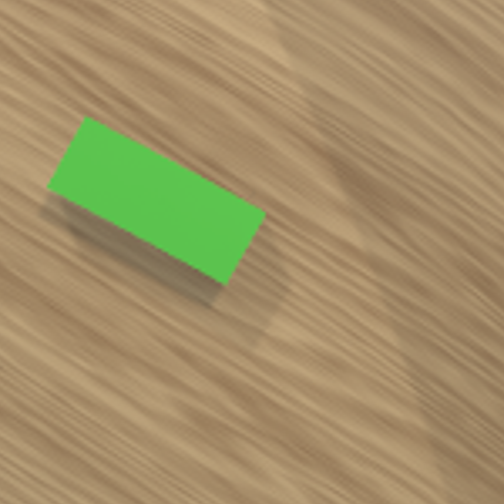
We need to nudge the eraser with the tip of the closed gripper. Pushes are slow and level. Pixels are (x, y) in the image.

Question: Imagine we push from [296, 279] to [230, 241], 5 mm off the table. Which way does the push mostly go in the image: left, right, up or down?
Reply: left

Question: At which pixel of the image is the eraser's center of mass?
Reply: [157, 200]

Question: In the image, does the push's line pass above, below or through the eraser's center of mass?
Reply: Through it

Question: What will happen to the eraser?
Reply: It slides along with almost no turn.
